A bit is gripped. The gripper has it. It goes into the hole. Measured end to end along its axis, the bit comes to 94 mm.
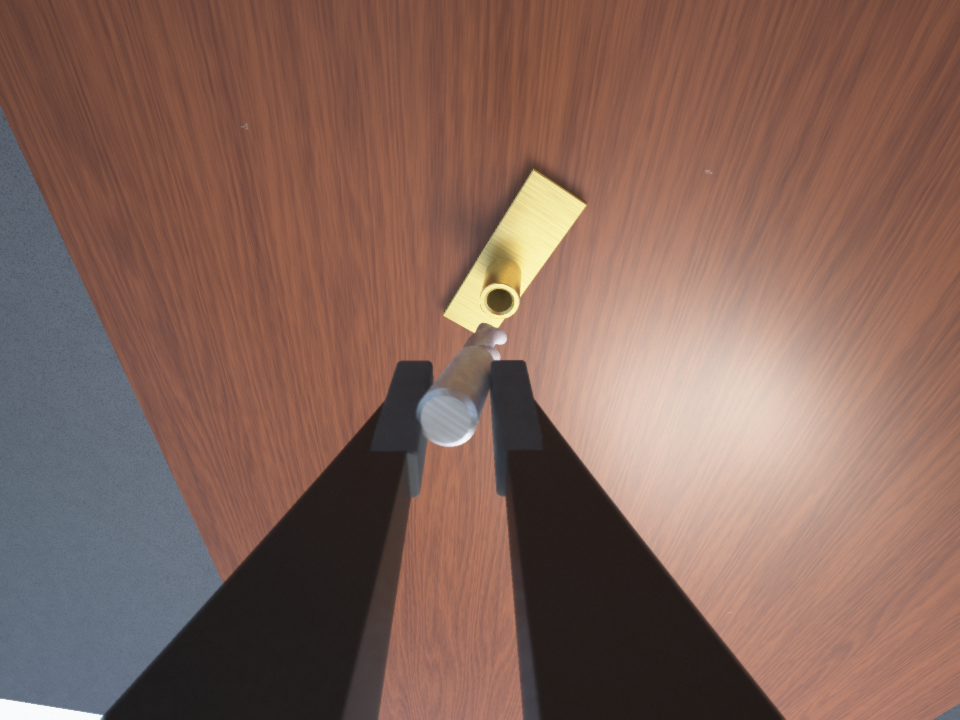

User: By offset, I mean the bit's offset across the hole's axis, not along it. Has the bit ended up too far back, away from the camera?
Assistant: No
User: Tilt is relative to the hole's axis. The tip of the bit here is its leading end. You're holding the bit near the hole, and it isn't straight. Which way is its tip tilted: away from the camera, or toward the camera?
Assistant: away
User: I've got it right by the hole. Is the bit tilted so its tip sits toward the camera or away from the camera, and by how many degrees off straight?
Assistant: Tip away from the camera, 20°
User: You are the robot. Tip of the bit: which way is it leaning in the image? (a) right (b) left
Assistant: a
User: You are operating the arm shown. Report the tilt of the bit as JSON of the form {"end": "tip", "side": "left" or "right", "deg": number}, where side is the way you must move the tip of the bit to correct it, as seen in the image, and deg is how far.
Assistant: {"end": "tip", "side": "left", "deg": 4}
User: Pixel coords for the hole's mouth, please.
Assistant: (499, 301)
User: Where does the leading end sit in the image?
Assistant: (492, 333)
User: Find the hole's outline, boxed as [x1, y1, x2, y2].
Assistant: [486, 289, 512, 313]
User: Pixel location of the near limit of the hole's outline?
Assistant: (501, 290)
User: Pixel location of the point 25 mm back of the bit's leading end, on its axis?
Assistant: (484, 346)
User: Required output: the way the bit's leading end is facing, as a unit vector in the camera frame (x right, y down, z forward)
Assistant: [0.12, -0.24, 0.96]
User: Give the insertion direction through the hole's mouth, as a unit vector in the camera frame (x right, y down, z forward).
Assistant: [0.11, -0.56, 0.82]
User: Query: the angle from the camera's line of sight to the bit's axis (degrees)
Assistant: 12
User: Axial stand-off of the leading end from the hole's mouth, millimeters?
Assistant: 46.7 mm
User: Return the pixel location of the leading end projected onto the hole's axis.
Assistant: (490, 354)
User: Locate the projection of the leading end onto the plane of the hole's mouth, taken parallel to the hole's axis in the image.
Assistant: (500, 283)
